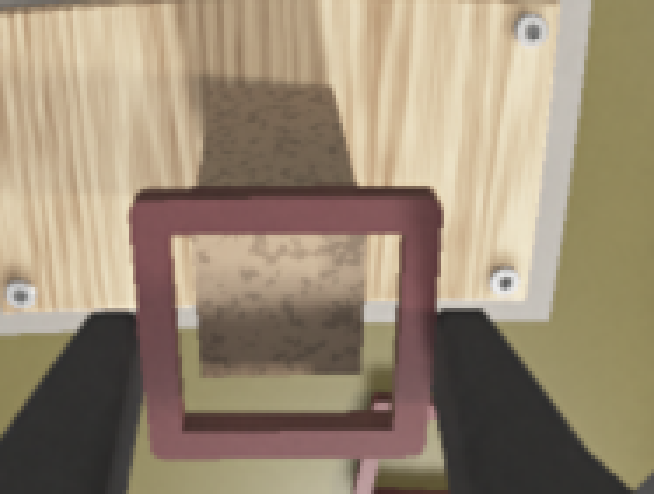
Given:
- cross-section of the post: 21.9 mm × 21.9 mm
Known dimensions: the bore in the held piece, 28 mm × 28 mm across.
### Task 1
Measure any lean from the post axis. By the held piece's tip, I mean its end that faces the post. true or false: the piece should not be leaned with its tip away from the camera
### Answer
true

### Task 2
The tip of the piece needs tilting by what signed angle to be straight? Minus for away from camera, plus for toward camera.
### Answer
+4°

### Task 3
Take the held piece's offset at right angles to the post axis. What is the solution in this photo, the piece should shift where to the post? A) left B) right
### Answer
A

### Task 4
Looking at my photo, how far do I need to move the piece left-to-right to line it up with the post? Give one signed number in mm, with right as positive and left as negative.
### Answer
-0.7 mm

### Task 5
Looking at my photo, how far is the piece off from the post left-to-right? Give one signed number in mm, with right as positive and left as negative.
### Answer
+0.7 mm

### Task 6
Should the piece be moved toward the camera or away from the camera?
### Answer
toward the camera

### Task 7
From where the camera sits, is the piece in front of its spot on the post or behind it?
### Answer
behind

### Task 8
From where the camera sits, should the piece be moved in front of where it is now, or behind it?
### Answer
in front
